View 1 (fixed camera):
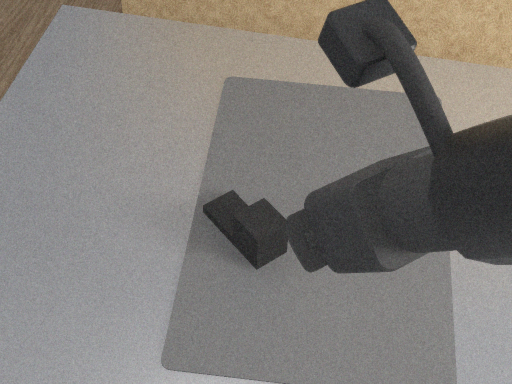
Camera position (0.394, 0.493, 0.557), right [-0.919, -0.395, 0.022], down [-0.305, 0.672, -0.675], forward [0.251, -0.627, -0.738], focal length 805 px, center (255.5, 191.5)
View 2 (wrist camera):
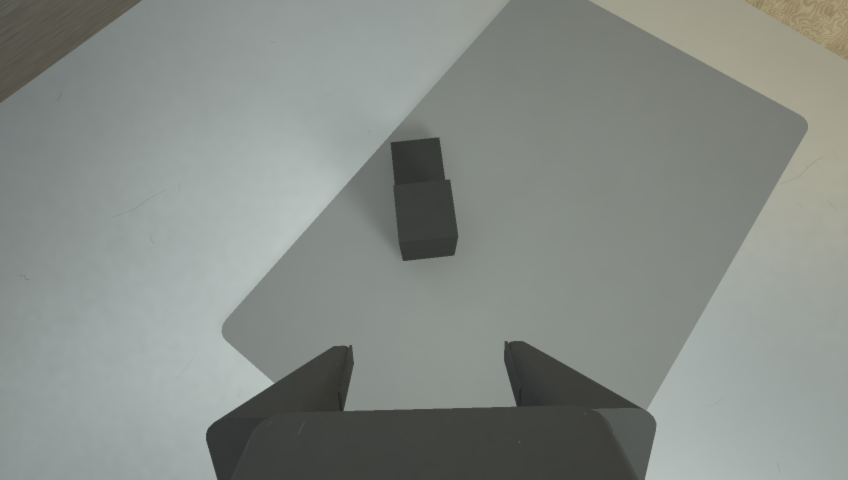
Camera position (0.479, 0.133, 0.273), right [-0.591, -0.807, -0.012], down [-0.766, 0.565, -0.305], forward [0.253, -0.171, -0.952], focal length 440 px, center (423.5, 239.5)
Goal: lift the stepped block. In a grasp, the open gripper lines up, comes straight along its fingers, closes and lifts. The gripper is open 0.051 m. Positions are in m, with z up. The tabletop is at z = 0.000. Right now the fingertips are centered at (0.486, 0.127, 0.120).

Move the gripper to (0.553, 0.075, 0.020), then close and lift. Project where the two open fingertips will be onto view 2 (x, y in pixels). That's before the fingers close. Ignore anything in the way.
(391, 220) and (474, 218)

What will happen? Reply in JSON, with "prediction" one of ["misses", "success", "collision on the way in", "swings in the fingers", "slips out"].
{"prediction": "success"}
